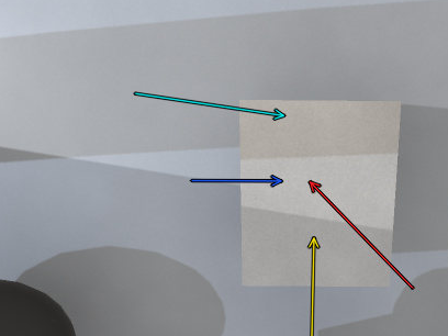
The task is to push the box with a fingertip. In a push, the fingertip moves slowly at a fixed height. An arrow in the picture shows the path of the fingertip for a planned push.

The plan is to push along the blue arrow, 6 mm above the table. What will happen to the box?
It slides along with almost no turn.

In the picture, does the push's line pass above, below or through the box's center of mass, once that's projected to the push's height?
Through it

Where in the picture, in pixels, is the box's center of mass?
(315, 188)

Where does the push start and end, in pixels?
From (191, 180) to (280, 181)
